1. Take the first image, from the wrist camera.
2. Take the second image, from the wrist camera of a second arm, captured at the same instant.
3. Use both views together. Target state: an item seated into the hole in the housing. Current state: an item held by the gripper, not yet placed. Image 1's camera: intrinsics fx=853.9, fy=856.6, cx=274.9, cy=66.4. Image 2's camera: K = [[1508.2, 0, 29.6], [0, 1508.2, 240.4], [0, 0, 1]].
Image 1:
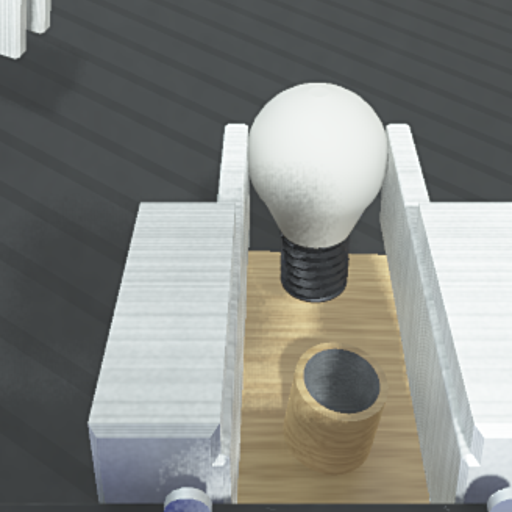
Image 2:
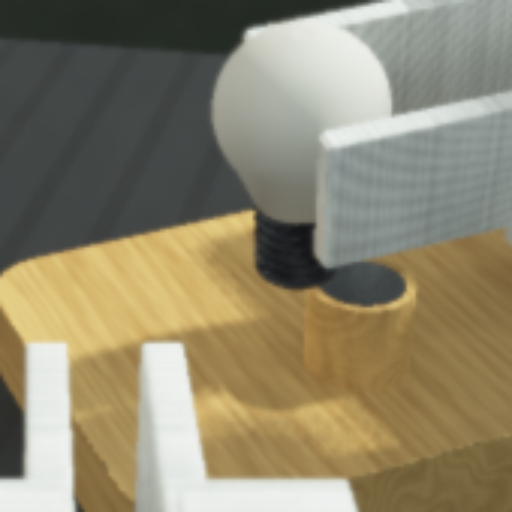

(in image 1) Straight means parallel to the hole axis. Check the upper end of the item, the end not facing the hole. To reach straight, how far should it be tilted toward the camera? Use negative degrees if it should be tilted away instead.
2°
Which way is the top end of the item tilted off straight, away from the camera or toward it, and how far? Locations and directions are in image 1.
Away from the camera, 2 degrees
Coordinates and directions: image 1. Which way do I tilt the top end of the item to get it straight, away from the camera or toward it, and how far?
Toward the camera, 2 degrees
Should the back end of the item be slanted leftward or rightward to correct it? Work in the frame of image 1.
It should be slanted rightward.
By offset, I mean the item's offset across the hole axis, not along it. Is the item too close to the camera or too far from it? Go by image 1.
Too far
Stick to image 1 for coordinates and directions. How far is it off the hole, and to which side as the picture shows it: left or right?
10 mm to the left
